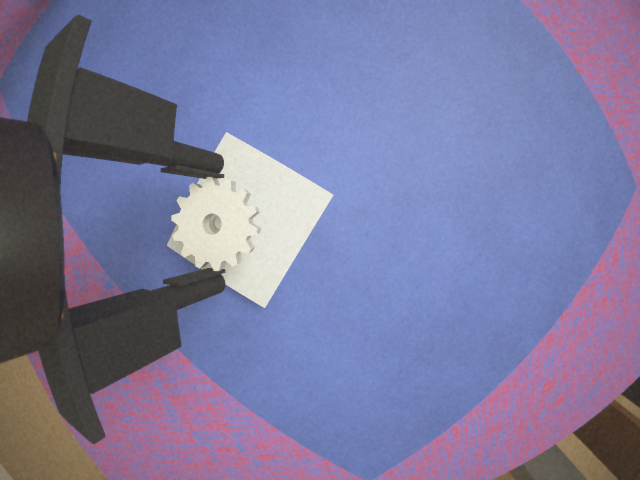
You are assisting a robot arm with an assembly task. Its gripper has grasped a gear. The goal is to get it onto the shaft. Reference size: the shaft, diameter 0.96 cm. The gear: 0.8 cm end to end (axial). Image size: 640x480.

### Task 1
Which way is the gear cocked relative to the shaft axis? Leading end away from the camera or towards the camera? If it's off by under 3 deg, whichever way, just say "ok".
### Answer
ok
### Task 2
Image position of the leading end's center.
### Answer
[217, 223]
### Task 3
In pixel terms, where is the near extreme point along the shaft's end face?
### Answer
[225, 221]
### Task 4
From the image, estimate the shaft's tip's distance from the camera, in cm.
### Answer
15.0 cm
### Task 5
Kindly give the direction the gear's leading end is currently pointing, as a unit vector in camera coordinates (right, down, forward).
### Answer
[0.01, -0.08, 1.00]
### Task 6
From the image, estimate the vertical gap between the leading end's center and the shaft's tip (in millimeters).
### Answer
3.2
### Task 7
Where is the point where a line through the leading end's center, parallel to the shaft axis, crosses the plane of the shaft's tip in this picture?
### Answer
[220, 223]
